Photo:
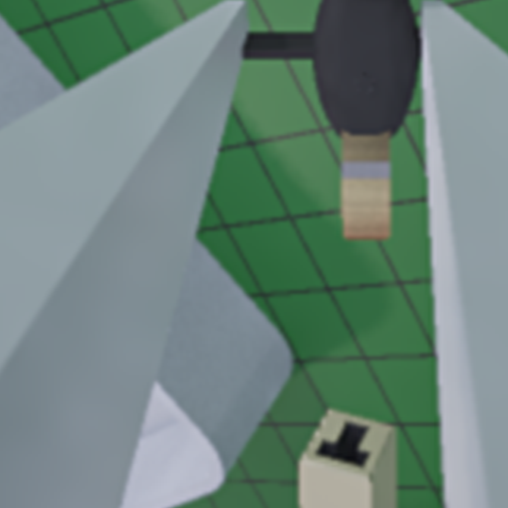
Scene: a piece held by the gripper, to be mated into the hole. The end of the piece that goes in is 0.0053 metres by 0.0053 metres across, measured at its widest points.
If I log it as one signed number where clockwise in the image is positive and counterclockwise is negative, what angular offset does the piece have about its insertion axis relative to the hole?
-19°
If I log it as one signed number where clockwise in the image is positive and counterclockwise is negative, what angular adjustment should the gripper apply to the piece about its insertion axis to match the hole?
19°
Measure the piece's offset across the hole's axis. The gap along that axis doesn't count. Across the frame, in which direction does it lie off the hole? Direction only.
right
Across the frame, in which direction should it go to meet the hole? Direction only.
left
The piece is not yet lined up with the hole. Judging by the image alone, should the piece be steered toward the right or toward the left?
Toward the left
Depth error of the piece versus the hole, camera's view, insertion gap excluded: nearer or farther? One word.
farther
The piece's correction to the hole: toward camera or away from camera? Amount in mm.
Toward camera, 3.4 mm.
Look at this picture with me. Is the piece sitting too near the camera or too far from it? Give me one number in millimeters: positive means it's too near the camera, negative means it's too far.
-3.4 mm
